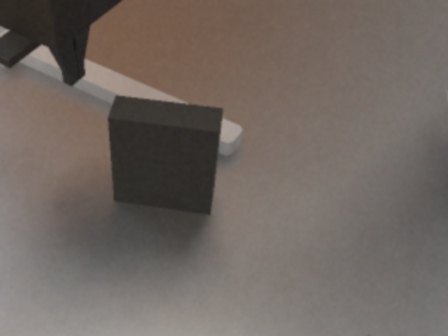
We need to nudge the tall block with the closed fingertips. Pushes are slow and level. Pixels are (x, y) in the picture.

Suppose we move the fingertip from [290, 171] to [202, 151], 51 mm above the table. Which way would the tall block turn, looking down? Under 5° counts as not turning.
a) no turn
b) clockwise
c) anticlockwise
a

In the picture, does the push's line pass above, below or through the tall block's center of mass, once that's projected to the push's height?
Through it

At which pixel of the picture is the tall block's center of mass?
[165, 157]
